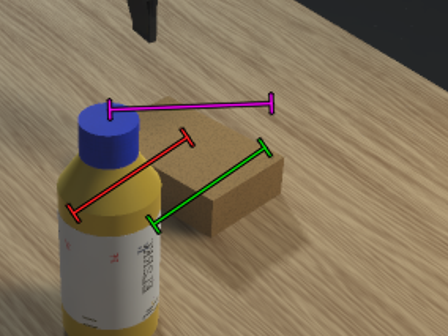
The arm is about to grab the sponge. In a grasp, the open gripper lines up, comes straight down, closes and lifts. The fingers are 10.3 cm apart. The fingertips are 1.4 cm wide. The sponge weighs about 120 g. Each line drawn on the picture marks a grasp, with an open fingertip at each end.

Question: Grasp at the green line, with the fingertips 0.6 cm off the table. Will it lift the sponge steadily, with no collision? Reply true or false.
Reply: true
